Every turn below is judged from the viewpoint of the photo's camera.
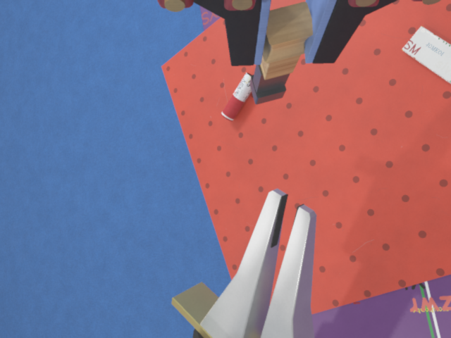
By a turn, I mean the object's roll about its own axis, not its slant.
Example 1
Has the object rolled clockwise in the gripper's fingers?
no
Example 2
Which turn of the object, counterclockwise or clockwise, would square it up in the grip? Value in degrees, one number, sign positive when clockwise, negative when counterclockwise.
+13
